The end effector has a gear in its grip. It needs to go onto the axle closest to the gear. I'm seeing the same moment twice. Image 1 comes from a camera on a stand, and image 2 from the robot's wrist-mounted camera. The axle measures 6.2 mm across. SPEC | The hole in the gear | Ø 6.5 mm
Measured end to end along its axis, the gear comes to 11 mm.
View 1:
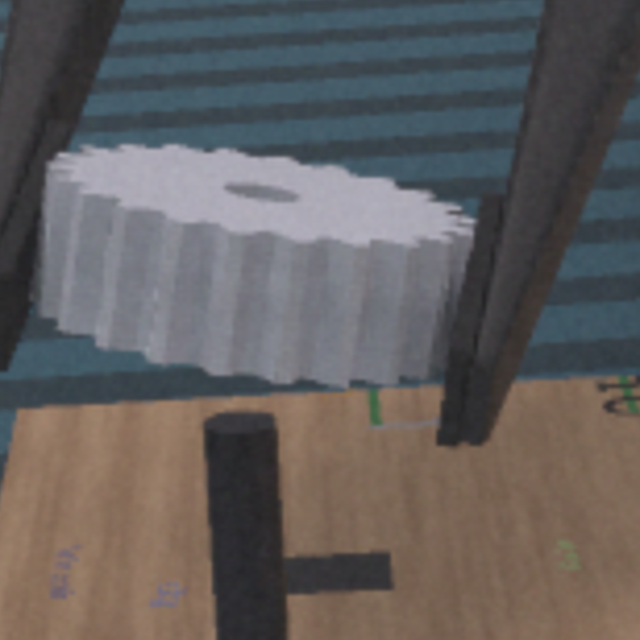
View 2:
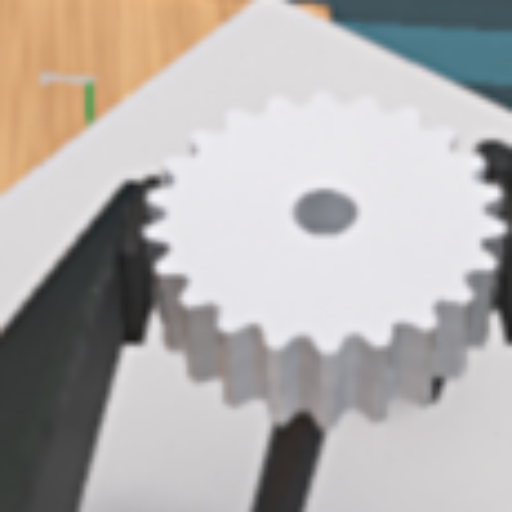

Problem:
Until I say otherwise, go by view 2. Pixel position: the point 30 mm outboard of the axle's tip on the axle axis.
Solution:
[376, 139]
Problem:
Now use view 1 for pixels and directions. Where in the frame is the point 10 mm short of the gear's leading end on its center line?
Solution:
[259, 210]
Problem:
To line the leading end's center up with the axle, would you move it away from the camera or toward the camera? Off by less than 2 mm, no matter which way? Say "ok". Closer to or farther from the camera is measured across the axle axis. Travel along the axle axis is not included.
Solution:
ok
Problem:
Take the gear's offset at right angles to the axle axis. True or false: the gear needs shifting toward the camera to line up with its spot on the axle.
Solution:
False
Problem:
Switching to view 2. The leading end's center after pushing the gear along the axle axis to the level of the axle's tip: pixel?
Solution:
[309, 349]
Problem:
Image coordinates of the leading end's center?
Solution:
[324, 290]
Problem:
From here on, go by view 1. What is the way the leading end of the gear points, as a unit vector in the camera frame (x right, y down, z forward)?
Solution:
[-0.14, 0.98, 0.17]
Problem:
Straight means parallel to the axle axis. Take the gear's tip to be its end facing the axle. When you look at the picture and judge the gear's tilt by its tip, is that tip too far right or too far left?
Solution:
The tip is too far left.
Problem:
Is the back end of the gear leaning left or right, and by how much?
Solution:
Right, 11°
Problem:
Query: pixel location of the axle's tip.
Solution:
[239, 421]
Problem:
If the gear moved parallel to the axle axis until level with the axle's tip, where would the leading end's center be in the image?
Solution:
[248, 426]
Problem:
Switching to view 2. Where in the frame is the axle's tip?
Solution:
[318, 359]
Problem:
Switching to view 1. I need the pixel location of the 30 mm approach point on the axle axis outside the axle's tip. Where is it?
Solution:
[218, 74]
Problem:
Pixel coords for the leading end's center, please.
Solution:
[242, 326]
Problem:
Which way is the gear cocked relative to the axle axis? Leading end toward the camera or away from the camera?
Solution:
Toward
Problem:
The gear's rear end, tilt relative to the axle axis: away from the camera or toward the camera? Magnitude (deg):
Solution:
Away, 3 degrees
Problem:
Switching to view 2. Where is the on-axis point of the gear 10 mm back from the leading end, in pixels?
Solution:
[324, 222]
